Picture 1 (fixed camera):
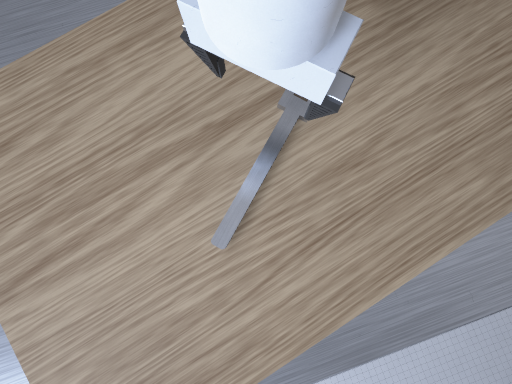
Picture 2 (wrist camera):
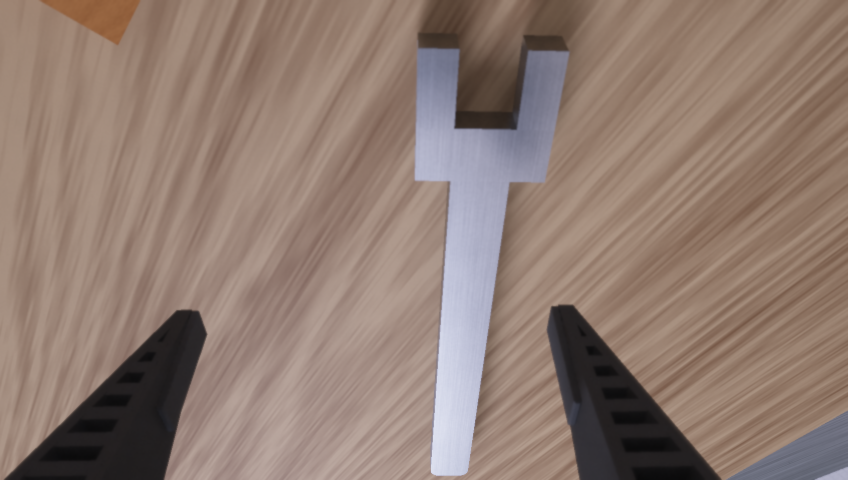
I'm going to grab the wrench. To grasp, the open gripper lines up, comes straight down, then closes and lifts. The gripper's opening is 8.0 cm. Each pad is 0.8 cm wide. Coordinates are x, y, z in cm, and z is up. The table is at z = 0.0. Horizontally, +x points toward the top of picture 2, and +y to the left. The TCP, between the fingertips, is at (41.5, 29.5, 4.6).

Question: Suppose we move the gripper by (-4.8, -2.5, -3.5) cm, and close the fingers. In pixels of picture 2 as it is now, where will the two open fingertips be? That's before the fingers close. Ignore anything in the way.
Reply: (344, 338) and (587, 335)

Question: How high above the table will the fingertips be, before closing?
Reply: 1.0 cm

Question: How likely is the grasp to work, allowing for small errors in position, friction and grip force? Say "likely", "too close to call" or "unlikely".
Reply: too close to call

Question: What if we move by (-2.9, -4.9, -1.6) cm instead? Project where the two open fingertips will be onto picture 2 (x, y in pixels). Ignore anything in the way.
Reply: (416, 346) and (697, 342)

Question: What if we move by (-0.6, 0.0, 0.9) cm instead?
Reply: (199, 369) and (552, 364)

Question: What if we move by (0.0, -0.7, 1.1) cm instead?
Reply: (220, 360) and (587, 355)

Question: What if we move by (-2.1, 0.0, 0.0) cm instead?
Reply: (223, 377) and (537, 373)
